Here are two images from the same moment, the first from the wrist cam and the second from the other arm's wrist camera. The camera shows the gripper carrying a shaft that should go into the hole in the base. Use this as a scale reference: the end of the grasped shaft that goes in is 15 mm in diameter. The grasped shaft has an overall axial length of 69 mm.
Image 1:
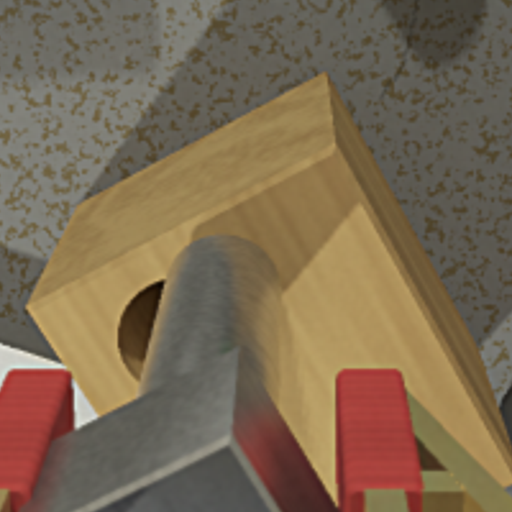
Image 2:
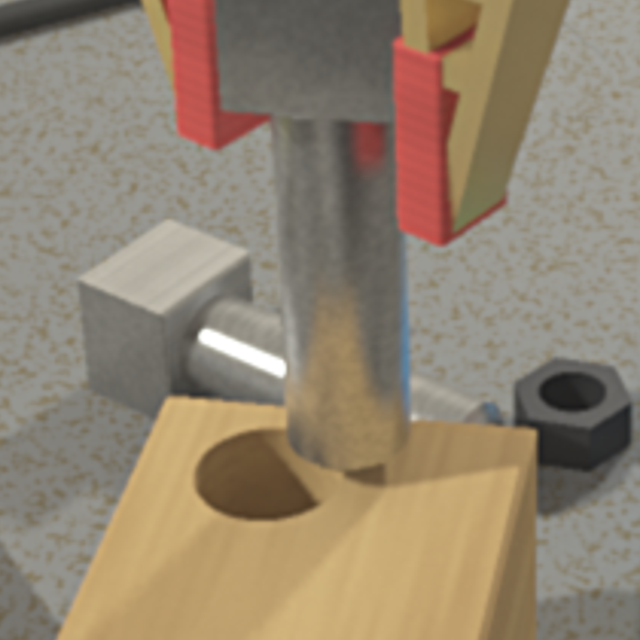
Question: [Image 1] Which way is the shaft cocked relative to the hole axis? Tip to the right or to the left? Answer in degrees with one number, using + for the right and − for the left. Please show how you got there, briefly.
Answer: Tip at [223, 283]
50 mm back along its center line: [198, 476]
If it were straight, that would be at [198, 476]
The difference has a component of 0.0 px to the right
At about 10.7 px/mm, that's 0.0 / 10.7 = 0.0 mm
Its back end leans asin(0.0 / 50) = 0° that way
So: 0
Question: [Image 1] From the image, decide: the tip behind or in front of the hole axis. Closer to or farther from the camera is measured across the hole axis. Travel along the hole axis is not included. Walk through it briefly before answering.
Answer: Image 1: tip at [223, 283], hole at [184, 339]
Image 2: tip at [349, 443], hole at [268, 473]
Let g be the gap along the axis, d the offset away from image 1's camera, and s the offset to the right in image 1
s ≈ 3.9 mm
In image 1 it looks -8.0 mm out along the axis: 0.41 g + 0.91 d - 0.03 s = -8.0
In image 2 it looks 2.7 mm out along the axis: 0.79 g - 0.36 d - 0.5 s = 2.7
Solving: g = 1.6 mm, d = -9.4 mm
So: In front
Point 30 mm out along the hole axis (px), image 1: [163, 447]
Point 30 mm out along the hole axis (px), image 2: [256, 263]
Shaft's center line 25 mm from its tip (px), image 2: [343, 270]
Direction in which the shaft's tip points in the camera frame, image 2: [-0.01, 0.88, 0.48]
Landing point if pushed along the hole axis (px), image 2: [350, 454]
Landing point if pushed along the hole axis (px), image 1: [224, 279]
